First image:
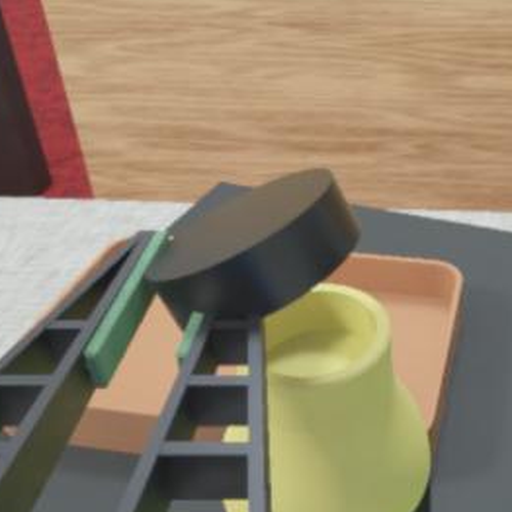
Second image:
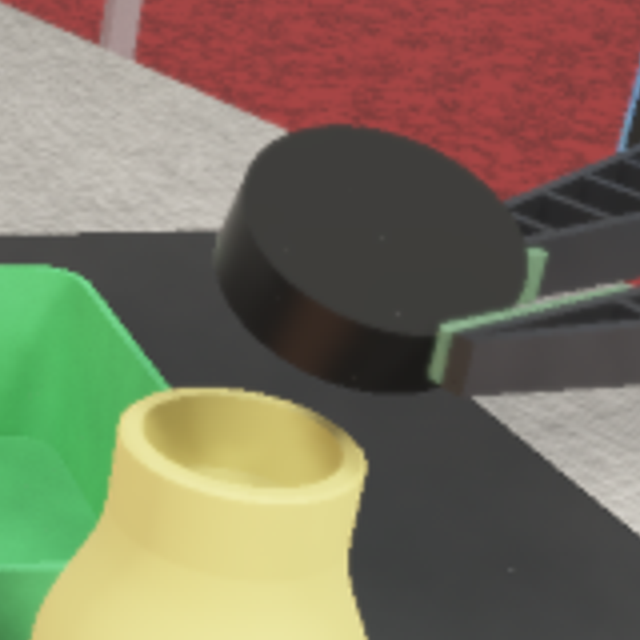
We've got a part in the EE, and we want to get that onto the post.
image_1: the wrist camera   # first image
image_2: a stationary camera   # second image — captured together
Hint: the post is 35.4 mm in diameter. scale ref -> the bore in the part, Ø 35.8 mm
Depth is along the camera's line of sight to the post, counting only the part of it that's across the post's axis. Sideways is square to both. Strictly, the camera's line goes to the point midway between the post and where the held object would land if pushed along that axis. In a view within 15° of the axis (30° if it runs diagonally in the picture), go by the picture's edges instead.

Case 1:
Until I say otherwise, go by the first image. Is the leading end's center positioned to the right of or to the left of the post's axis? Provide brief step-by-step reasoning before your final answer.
Leading end at [271, 273], post at [312, 330]
Gap along the axis ≈ 24.5 mm
Pushed straight on, it lands at [284, 365]
Its miss has a component of 32.3 px left
Scale that way ≈ 4.65 px/mm
Offset = 32.3 / 4.65 = 6.9 mm
Answer: left
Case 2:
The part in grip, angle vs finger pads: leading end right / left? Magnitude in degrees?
right, 24°
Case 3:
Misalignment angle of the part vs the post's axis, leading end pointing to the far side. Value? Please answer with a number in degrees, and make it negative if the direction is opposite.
-15
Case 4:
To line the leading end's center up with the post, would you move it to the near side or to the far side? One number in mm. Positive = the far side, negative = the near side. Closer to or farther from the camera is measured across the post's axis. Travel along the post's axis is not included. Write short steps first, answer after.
The first image: leading end at [271, 273], post at [312, 330]
The second image: leading end at [350, 285], post at [241, 439]
Let g be the gap along the axis, d the offset away from the first image's camera, and s the offset to the right in the first image
s ≈ -6.9 mm
In the first image it looks 12.1 mm out along the axis: 0.76 g + 0.65 d + 0.02 s = 12.1
In the second image it looks 24.3 mm out along the axis: 0.9 g - 0.38 d + 0.21 s = 24.3
Solving: g = 24.5 mm, d = -9.8 mm
Answer: 9.8
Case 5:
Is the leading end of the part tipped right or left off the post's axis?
right
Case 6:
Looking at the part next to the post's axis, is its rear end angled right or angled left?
left
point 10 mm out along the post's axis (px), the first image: [309, 295]
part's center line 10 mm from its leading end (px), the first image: [247, 231]
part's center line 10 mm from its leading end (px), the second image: [377, 238]
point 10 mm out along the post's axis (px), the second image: [252, 377]
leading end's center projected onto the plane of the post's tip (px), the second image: [319, 438]
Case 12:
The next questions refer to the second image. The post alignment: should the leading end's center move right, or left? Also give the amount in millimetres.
left, 10.7 mm
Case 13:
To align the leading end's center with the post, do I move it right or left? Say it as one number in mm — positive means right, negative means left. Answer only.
-10.7
